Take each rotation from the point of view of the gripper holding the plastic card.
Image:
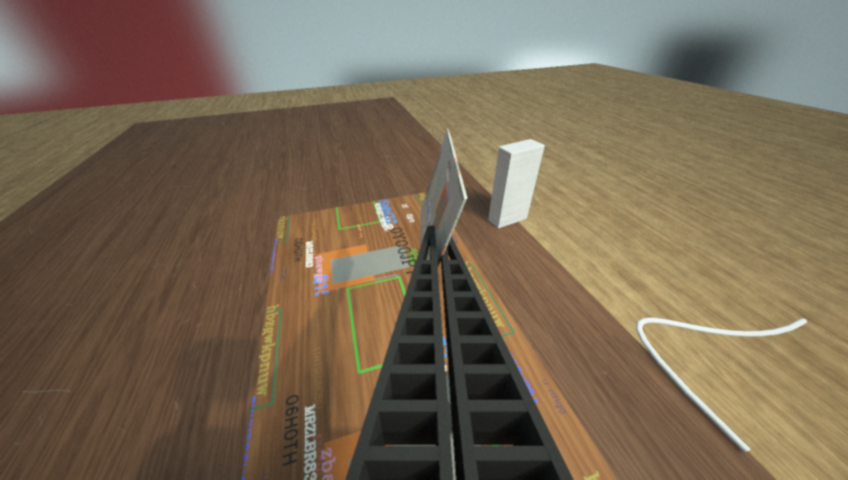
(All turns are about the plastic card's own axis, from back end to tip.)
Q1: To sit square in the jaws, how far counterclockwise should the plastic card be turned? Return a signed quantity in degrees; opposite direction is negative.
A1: 16
